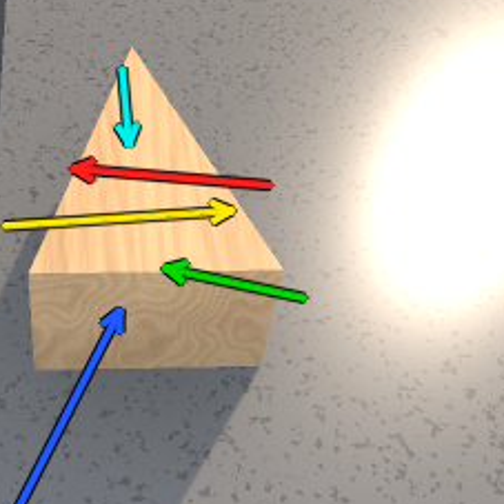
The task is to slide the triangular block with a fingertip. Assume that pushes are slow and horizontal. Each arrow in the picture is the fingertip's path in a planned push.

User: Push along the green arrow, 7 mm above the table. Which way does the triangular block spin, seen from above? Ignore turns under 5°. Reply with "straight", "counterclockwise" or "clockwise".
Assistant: clockwise
